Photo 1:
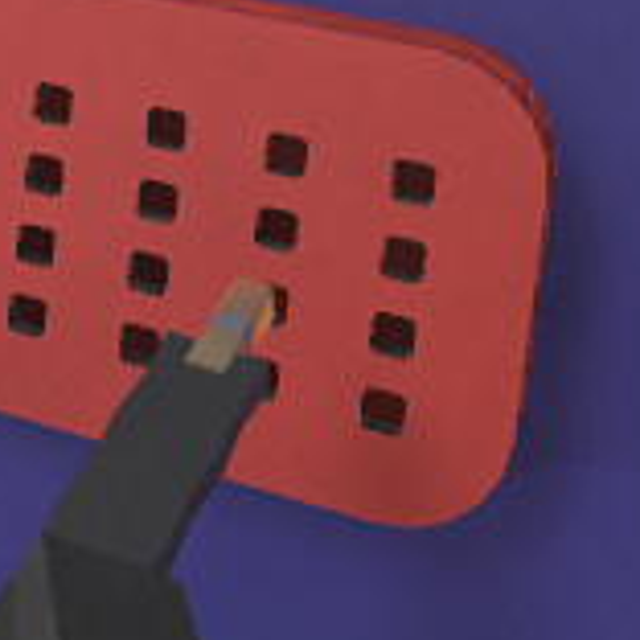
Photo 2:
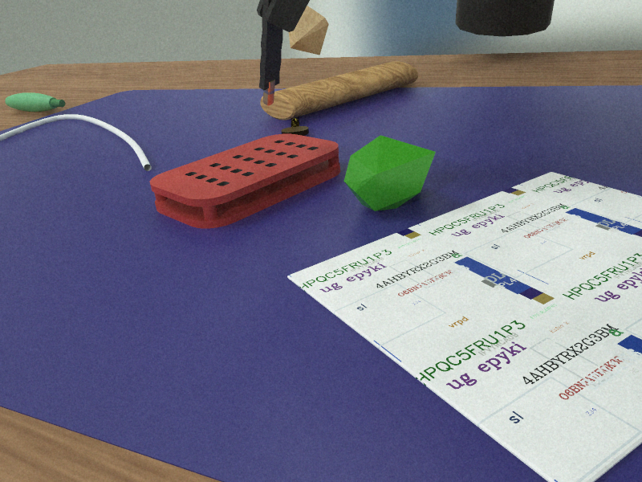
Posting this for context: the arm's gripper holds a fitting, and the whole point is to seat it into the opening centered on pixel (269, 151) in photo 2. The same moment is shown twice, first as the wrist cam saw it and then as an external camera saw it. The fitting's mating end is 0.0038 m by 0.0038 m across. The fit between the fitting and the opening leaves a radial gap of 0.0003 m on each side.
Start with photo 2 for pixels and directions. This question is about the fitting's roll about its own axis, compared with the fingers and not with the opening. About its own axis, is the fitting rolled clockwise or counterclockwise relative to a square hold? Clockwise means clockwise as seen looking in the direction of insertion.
Counterclockwise
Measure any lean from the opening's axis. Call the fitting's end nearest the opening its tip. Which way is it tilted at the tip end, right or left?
left
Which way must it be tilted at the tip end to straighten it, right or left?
right
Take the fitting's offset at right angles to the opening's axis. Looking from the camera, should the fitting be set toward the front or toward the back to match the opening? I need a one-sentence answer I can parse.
It should be set toward the front.
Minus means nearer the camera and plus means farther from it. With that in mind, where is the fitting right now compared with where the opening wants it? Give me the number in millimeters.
+1.8 mm
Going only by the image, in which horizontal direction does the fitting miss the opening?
Rightward
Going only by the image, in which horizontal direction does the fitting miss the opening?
Rightward
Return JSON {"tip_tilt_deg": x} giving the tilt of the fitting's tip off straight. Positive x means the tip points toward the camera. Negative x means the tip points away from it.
{"tip_tilt_deg": -22.8}
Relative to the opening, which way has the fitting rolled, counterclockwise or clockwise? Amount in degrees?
Hard to tell from this view: probably between 12.0 deg clockwise and 16.0 deg counterclockwise. I'd look again from closer, or from another side.
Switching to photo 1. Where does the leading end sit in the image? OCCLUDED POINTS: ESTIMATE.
(256, 294)
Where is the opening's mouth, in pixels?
(276, 229)
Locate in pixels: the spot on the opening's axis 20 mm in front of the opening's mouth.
(228, 281)
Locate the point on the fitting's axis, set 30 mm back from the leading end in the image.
(113, 534)
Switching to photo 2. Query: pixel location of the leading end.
(268, 103)
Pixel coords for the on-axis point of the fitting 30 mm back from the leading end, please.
(271, 40)
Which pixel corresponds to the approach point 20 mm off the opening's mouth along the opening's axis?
(263, 108)
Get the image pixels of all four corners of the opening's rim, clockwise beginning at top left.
(263, 151), (270, 149), (276, 150), (269, 153)
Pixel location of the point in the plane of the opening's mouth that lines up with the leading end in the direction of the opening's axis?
(274, 149)
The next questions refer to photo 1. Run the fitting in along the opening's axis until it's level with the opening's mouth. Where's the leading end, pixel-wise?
(305, 236)
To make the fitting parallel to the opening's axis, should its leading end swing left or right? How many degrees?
Left, 9.2 deg
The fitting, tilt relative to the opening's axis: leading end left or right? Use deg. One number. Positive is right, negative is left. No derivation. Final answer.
9.2
